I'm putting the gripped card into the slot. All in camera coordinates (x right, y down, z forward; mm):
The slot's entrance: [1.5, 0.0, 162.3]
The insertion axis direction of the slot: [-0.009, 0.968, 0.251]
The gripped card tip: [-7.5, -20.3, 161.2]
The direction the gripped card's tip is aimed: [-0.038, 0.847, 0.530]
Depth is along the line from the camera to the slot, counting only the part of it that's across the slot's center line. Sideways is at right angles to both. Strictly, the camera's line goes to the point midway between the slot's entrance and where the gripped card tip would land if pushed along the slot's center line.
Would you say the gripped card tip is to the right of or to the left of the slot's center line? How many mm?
9 mm left

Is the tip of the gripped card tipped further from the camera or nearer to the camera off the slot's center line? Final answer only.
further

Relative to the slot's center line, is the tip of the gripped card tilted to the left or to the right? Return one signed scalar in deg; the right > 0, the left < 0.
-1

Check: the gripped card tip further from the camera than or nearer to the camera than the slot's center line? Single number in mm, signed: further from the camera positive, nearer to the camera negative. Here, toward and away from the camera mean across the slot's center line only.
4
